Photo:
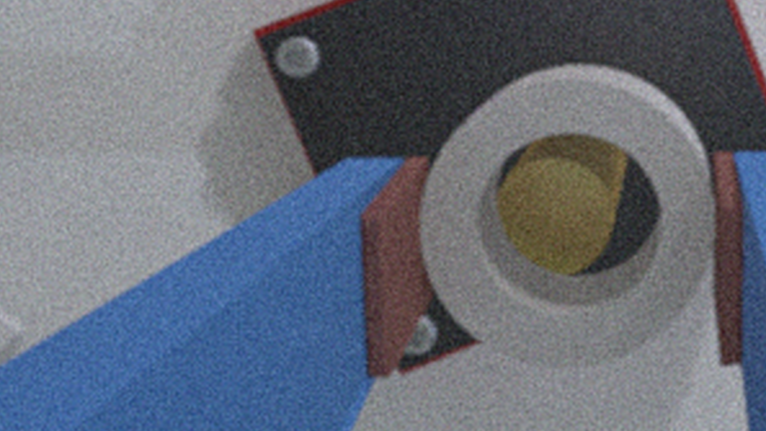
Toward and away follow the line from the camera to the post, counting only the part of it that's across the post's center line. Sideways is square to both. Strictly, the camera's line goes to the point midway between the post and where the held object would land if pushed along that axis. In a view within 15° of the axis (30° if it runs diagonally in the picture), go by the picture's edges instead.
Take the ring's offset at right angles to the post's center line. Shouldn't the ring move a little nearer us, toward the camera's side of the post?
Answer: No
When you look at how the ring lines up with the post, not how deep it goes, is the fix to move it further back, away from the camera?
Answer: Yes
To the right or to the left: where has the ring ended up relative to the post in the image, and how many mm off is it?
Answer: To the right, 2 mm
